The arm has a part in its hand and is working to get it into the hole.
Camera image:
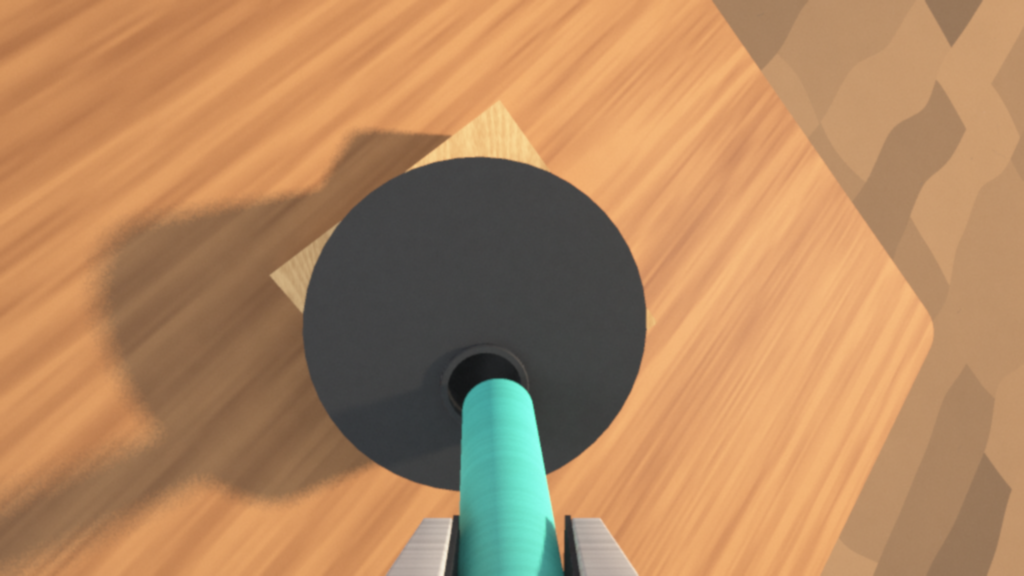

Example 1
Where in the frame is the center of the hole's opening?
[484, 388]

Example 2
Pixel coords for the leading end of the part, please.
[497, 408]

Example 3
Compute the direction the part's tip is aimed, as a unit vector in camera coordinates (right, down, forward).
[-0.06, -0.32, 0.95]

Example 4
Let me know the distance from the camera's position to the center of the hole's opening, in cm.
16.8 cm

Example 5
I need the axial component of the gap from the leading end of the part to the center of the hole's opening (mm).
2.7 mm

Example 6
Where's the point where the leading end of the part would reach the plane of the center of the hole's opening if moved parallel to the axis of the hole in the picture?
[496, 404]

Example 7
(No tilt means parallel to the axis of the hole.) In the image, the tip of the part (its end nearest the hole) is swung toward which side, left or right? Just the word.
right

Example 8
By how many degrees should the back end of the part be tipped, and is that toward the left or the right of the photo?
5°, toward the right.

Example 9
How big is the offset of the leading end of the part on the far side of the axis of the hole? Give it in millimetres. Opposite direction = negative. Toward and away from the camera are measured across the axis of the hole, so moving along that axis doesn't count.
5.3

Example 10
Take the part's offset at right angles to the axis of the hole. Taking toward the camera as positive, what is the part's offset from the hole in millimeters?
-5.3 mm

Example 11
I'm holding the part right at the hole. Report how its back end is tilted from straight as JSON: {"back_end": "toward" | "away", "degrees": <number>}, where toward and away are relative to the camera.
{"back_end": "away", "degrees": 8}

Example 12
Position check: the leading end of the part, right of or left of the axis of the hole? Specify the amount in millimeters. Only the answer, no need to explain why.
Right, 2.2 mm

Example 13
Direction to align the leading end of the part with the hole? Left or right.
Left
